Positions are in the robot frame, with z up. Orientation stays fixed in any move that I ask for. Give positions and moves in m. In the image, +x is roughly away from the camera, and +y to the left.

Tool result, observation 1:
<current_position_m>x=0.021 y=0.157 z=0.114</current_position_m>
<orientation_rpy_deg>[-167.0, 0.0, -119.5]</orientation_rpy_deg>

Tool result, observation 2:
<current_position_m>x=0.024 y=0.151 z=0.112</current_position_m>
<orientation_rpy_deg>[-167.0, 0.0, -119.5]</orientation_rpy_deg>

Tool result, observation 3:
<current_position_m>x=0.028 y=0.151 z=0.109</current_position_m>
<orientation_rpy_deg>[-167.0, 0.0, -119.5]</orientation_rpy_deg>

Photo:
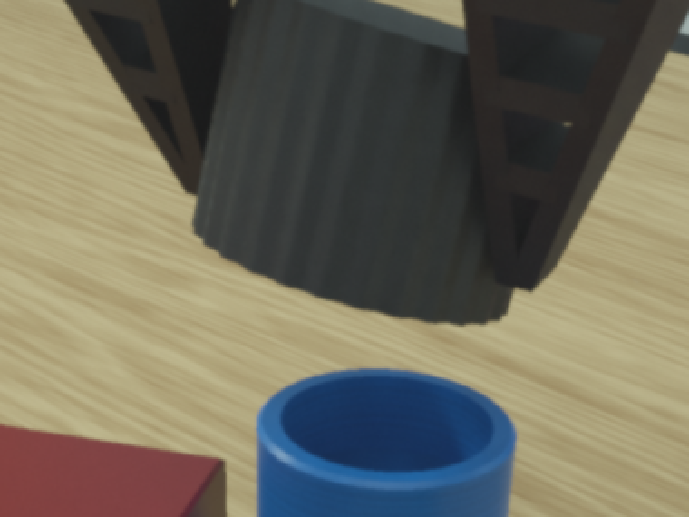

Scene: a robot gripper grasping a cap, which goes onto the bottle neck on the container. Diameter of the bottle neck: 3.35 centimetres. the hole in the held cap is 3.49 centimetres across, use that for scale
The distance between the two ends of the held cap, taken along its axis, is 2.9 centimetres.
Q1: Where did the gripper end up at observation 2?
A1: x=0.024 y=0.151 z=0.112

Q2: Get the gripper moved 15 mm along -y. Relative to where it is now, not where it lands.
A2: x=0.000 y=-0.015 z=0.000
